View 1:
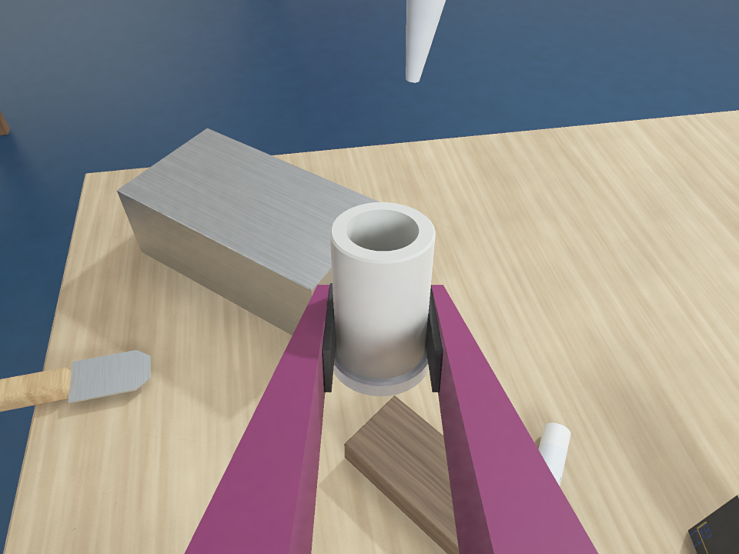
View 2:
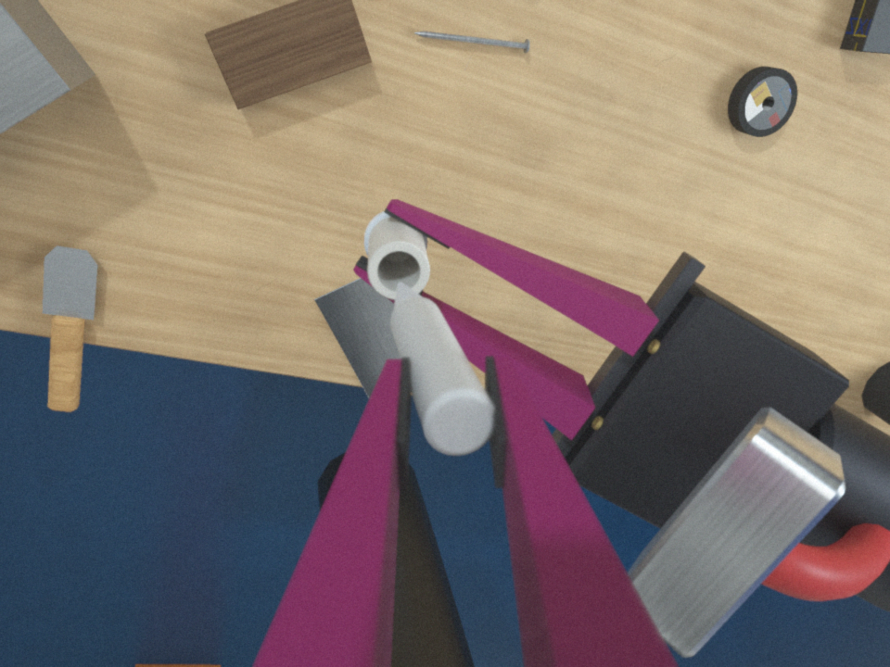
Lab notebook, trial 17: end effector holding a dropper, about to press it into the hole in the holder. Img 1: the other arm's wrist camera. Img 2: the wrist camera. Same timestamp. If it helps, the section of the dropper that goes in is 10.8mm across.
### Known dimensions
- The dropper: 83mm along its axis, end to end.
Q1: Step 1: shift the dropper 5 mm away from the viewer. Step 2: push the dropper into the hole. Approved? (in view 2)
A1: No. Tilt the dropper's rear end 5.2 deg to the left and 4.2 deg away from the viewer, pivoting on its tip. Then make that move, and push it straight in.
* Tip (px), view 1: (412,79)
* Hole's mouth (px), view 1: (382,229)
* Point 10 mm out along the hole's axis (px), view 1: (383,181)
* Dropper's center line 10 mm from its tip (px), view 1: (423,13)
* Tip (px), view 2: (400,285)
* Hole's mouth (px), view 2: (399,271)
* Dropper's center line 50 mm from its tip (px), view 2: (429,352)
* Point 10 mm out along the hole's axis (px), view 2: (400,282)
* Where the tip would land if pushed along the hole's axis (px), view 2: (397,255)
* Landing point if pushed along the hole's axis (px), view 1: (405,220)

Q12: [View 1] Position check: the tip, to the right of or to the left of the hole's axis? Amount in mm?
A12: Right, 4 mm

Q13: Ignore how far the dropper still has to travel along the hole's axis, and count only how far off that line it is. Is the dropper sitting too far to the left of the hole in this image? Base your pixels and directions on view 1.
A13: No
